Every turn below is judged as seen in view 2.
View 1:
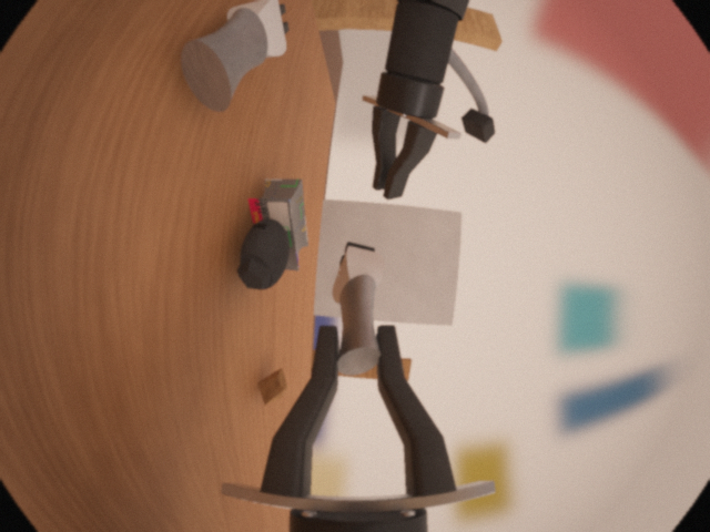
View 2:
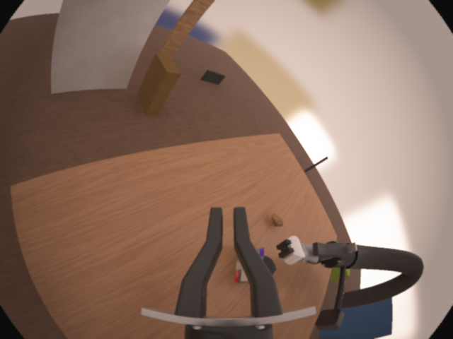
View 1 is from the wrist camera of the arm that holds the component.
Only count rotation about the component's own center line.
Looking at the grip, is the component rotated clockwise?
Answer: no
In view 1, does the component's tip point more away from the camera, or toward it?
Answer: away
